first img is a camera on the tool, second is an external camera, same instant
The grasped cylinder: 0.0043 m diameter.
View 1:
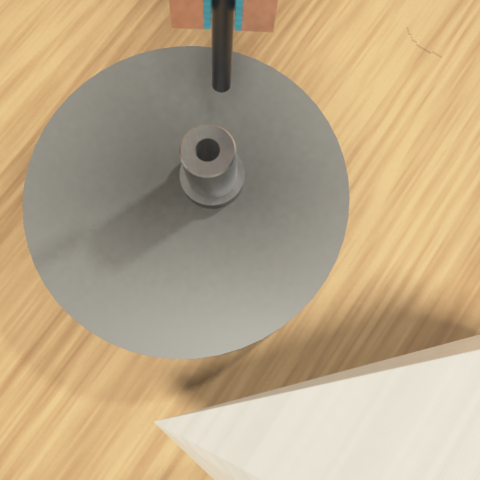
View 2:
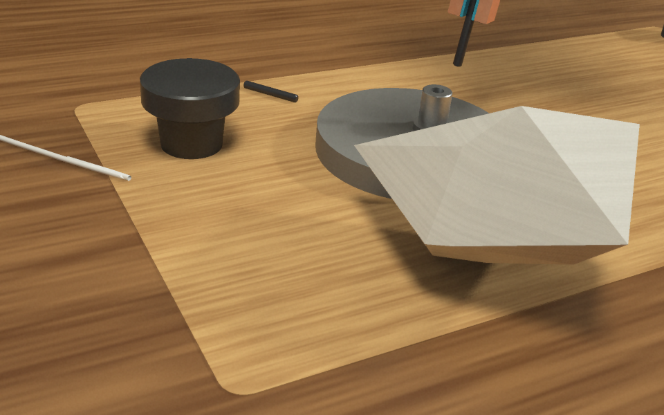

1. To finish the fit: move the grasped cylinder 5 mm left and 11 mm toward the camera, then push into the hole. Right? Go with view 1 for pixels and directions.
Not yet. Tilt the grasped cylinder's top 5° left and 8° toward the camera, pivoting on its lower end. Then make that move, and slide it straight in.
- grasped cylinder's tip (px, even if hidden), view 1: x=221, y=86
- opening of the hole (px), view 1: x=207, y=149
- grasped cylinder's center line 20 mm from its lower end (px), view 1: x=222, y=18
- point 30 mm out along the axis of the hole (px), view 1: x=195, y=84
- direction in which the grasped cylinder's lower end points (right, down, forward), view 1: [-0.05, 0.36, 0.93]
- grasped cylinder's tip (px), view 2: x=457, y=65
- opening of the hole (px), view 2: x=437, y=90
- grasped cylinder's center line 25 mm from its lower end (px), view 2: x=471, y=11
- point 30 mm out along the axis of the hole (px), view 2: x=447, y=26
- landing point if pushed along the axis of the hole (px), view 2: x=453, y=83
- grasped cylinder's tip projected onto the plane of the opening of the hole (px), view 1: x=223, y=105
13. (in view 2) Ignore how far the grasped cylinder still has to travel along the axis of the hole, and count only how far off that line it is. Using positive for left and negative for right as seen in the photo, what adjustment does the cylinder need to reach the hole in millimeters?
+7 mm
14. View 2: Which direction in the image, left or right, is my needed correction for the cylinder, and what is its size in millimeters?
Left, 7 mm
